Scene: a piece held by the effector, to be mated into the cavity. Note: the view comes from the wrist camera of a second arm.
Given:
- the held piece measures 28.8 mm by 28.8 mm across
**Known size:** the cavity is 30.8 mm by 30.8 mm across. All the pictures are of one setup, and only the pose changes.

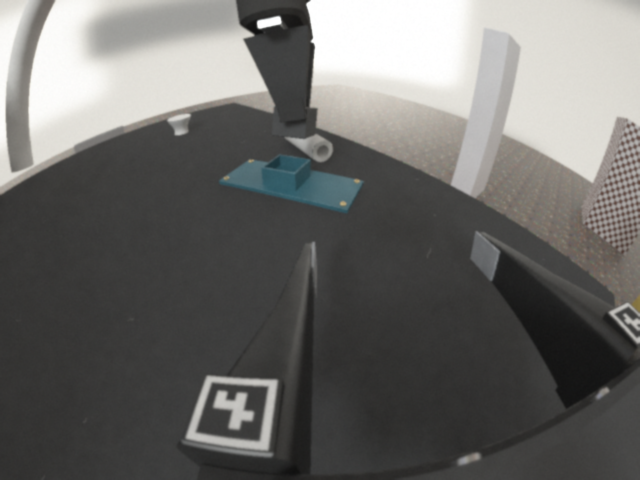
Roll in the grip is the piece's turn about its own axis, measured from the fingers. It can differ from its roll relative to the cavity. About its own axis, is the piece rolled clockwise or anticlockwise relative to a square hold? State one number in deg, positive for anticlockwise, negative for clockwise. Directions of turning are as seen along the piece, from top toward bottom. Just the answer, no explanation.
-14
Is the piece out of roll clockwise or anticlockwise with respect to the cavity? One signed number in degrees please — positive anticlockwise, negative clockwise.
+4
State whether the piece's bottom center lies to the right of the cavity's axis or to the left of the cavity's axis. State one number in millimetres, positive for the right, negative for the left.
+7.6

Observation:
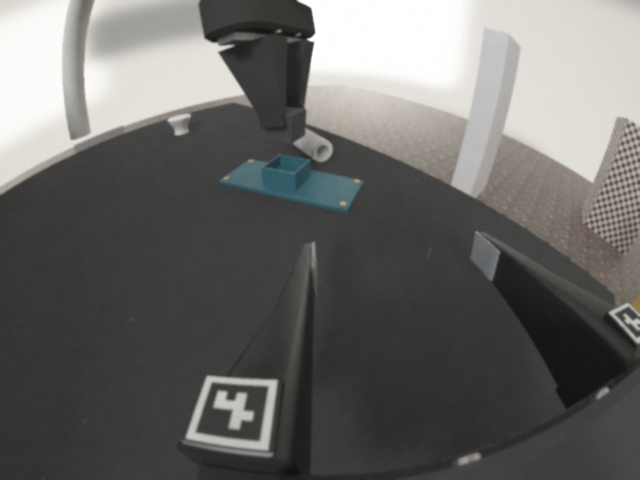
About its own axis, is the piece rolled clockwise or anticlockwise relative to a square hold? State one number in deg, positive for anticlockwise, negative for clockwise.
0
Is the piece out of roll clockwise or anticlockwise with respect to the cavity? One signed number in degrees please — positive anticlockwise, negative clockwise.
+1
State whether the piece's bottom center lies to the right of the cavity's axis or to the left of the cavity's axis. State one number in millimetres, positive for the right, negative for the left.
-2.2

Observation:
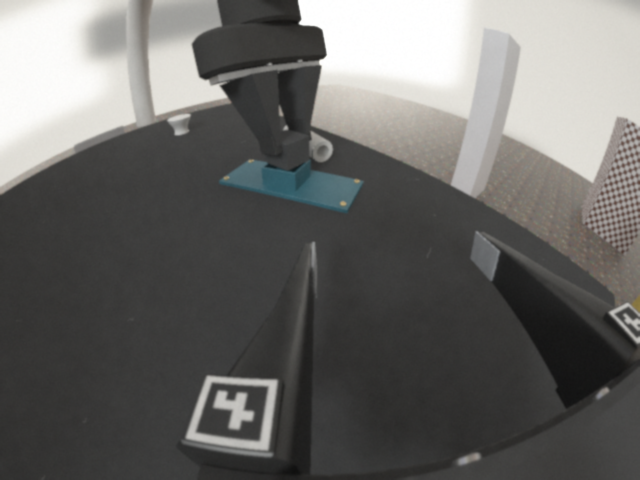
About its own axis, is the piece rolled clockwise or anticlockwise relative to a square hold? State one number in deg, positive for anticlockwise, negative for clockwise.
0
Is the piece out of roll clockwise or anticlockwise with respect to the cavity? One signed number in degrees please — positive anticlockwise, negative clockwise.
-17
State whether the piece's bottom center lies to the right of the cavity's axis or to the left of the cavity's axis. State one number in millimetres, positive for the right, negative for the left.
+0.8

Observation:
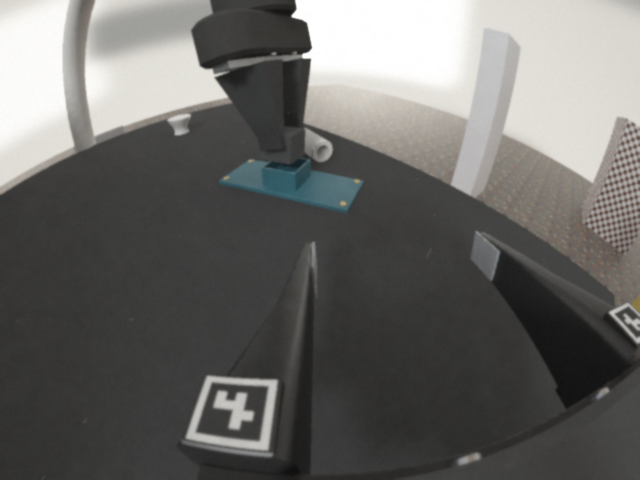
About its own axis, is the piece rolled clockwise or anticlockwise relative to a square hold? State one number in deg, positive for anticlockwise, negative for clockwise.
0
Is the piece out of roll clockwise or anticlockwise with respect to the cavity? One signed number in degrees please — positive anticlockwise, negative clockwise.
0
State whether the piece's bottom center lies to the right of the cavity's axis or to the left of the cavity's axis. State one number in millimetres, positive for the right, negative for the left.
-3.1

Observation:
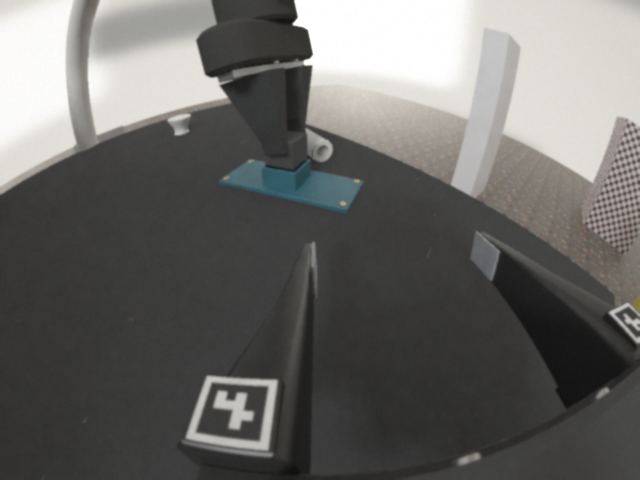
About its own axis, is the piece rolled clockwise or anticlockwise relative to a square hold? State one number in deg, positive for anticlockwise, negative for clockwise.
0
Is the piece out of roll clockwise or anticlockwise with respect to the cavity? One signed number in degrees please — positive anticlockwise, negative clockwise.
0
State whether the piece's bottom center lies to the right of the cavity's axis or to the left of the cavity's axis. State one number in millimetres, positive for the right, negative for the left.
0.0

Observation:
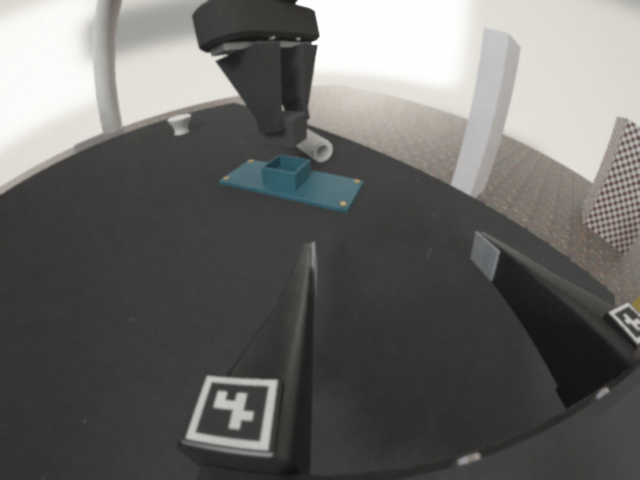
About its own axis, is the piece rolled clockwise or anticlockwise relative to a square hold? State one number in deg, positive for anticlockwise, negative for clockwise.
+8
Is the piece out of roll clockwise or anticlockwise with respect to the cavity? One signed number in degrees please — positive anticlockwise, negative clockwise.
0
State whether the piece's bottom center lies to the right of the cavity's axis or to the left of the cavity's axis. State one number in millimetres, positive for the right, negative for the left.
-0.3

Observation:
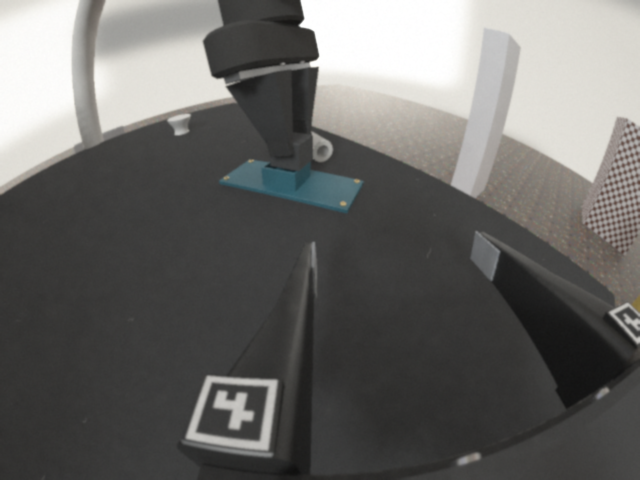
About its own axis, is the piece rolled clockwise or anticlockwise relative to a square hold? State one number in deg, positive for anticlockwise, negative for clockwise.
0
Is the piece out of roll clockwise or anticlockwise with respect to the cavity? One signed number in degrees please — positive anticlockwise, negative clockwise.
-1
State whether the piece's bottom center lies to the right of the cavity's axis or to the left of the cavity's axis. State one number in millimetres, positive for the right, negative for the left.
+5.0

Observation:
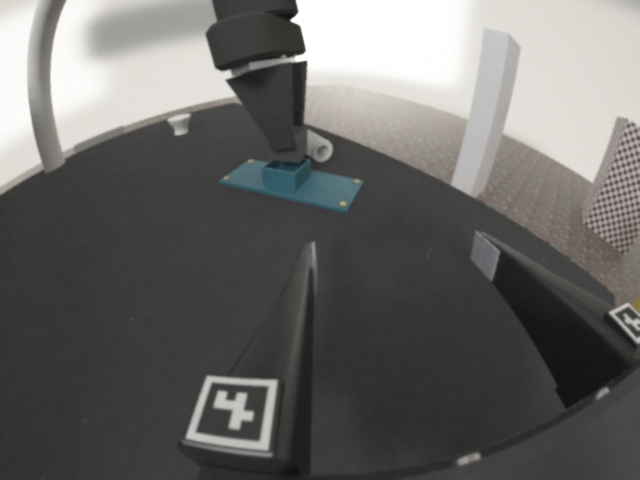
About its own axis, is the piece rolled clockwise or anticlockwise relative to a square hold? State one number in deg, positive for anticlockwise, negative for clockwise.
0
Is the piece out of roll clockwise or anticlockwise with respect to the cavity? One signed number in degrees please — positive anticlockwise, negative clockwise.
+11
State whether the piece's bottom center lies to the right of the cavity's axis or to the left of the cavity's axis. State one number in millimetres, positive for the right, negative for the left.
+2.1
